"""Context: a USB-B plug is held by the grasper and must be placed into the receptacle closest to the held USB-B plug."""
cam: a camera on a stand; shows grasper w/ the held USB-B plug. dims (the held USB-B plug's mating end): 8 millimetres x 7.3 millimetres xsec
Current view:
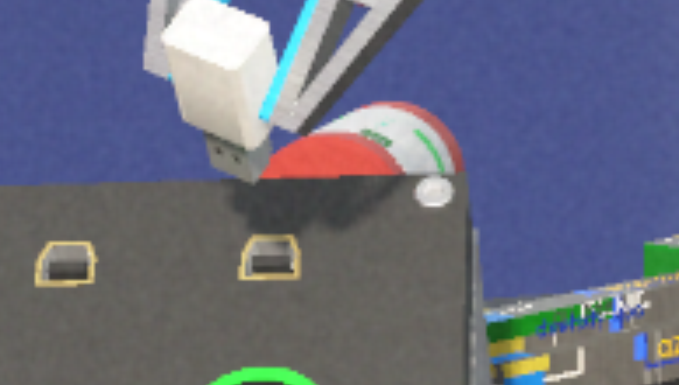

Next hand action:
Swing the USB-B plug's back end 3 deg away from the camera, pivoting on its tip. Turn it 29 deg counterclockwise, as seen from its back end. Shift the USB-B plug 1.1 mm right and 6.7 mm away from the camera. Then guide it straight in.
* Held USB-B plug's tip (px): (245, 159)
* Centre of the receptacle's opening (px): (270, 257)
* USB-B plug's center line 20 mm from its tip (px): (227, 81)
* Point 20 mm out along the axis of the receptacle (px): (256, 182)
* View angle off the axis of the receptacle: 39 deg
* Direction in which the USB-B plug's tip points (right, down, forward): [0.06, 0.60, 0.79]
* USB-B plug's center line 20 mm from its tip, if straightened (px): (229, 76)
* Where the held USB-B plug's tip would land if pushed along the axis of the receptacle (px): (270, 289)
